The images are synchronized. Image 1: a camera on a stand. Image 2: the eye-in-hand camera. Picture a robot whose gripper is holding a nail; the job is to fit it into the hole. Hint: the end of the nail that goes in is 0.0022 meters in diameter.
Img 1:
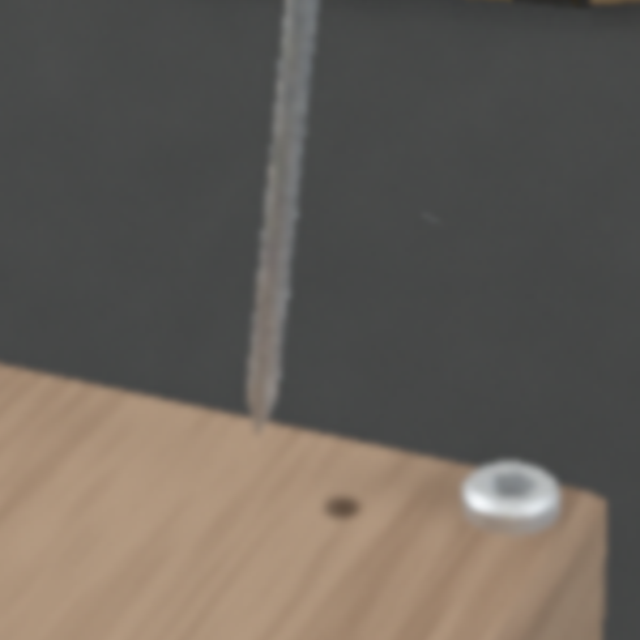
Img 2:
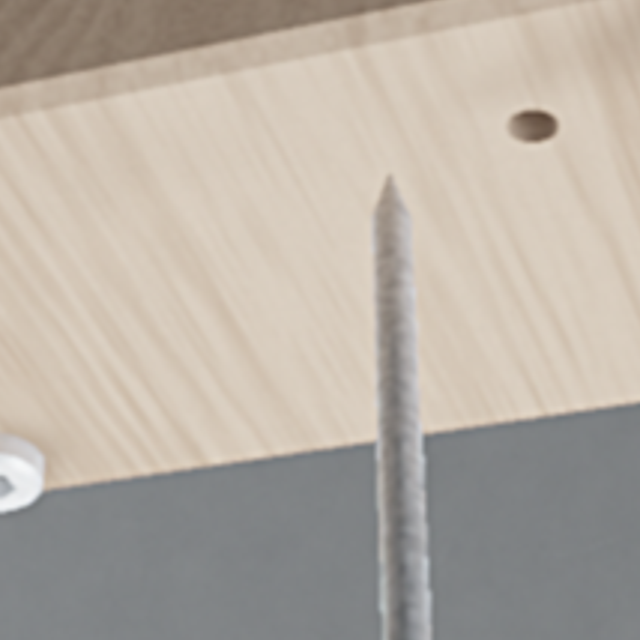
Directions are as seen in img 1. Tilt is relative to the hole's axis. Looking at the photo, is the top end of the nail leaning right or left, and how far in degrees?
Right, 6°

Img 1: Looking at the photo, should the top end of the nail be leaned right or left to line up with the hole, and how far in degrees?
Left, 6°

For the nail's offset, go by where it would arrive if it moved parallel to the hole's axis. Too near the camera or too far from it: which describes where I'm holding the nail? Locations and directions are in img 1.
Too far from it.

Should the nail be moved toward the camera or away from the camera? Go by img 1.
toward the camera

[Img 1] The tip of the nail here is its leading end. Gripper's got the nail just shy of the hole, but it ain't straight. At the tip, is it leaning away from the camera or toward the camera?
Toward

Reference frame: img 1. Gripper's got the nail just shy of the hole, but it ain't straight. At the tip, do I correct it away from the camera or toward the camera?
Away

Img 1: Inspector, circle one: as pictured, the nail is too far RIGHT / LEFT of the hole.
Left

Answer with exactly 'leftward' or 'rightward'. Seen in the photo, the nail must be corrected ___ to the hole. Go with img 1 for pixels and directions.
rightward

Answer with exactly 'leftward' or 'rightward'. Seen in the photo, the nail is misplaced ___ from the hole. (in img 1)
leftward
